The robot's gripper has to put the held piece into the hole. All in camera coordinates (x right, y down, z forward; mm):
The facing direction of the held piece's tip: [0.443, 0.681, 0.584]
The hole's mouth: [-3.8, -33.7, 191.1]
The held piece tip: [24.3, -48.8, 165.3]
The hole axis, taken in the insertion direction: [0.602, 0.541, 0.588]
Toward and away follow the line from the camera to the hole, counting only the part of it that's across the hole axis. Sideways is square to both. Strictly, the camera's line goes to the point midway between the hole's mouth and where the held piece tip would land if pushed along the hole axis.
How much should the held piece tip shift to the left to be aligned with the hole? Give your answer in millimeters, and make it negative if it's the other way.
35.6
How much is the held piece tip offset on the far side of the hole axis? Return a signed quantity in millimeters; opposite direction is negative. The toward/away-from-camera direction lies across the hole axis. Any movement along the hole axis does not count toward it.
-19.5
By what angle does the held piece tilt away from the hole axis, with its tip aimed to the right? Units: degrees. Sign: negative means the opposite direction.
-12
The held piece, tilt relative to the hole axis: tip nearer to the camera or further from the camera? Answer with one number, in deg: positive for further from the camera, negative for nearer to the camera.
-2
